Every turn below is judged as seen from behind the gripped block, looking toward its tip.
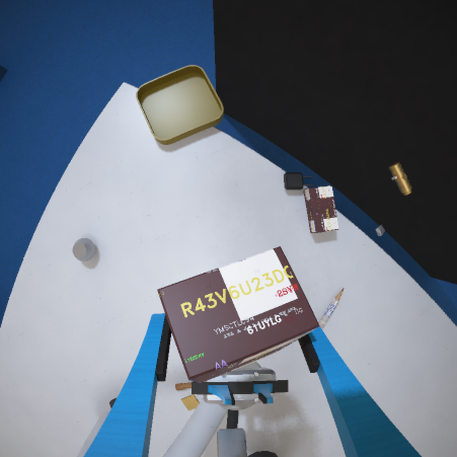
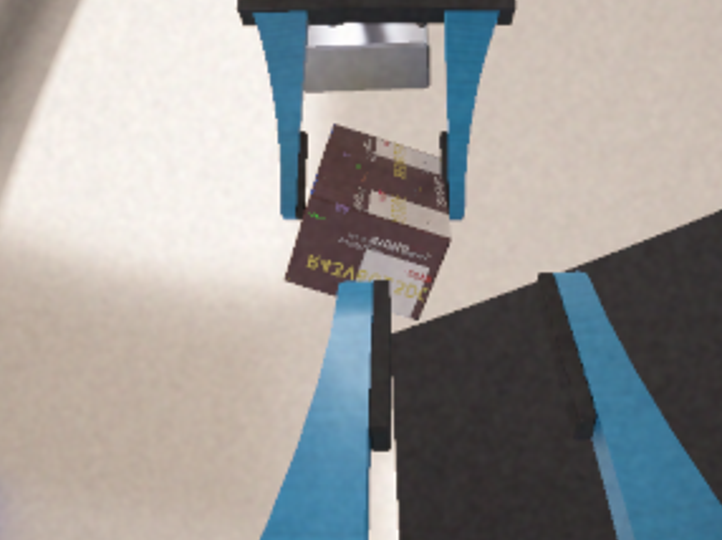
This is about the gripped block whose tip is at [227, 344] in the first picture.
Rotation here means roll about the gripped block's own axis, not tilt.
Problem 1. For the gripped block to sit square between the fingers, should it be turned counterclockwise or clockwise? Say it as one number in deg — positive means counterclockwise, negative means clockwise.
-19
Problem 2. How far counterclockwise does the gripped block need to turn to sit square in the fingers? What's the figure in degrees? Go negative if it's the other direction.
-19
